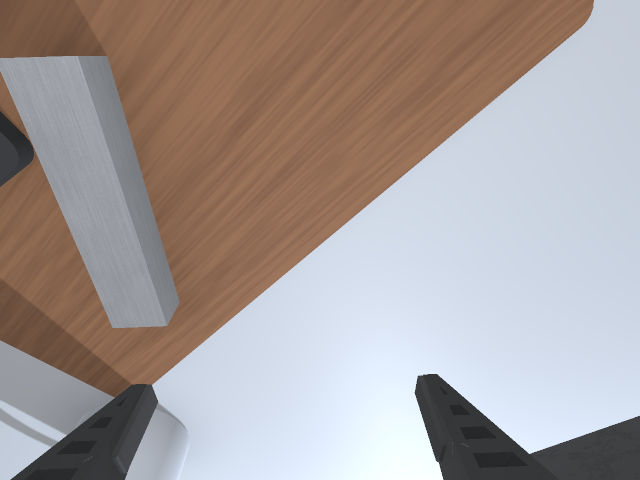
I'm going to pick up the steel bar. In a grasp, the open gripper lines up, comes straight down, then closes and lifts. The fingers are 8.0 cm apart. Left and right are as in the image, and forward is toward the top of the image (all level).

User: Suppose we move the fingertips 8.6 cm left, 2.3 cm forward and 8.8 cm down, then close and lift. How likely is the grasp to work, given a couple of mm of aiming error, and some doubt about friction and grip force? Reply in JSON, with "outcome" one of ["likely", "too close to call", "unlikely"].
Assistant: {"outcome": "likely"}

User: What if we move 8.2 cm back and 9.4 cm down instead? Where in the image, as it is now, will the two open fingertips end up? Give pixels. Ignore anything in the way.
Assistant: (241, 350) and (360, 346)

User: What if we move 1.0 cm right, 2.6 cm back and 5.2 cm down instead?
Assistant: (234, 332) and (399, 327)

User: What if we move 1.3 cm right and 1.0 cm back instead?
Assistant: (203, 411) and (451, 402)

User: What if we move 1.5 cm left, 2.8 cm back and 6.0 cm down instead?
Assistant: (187, 324) and (346, 319)

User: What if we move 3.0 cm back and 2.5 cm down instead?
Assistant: (197, 387) and (389, 380)

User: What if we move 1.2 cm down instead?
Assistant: (170, 361) and (406, 353)

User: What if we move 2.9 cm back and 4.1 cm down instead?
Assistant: (207, 355) and (382, 349)
